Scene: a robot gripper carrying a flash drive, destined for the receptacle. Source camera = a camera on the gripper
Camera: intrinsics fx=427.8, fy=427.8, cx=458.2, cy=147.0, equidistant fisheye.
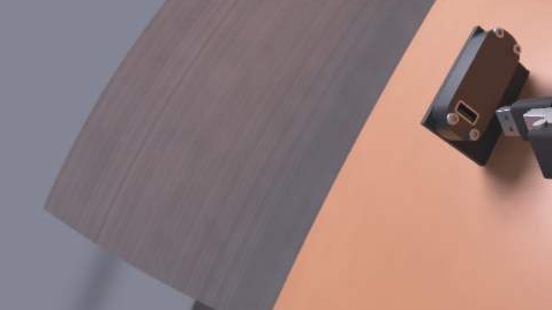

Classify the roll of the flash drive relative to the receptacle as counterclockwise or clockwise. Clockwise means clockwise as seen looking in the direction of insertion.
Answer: Clockwise

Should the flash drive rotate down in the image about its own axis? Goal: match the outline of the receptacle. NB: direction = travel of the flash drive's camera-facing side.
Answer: Yes

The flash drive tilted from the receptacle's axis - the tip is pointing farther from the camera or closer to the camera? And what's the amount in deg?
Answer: 0 degrees

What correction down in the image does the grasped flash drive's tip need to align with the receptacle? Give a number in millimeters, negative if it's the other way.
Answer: -5

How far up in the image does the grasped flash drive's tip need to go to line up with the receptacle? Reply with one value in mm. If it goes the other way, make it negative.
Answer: 5

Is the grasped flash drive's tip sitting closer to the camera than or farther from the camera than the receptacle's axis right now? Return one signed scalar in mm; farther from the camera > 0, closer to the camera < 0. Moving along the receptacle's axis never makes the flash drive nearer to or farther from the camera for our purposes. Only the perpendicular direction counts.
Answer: -7

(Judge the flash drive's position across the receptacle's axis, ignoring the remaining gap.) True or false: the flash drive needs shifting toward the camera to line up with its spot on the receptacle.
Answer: False

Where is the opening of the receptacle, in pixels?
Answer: (467, 112)

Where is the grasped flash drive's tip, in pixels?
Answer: (503, 121)

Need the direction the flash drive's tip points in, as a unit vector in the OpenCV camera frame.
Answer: [-0.54, -0.01, 0.84]

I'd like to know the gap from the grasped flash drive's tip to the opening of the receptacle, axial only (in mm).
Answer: 38

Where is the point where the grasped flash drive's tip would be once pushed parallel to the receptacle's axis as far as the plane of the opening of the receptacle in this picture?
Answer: (456, 124)

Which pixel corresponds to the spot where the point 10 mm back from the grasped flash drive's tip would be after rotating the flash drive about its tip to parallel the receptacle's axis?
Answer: (518, 120)
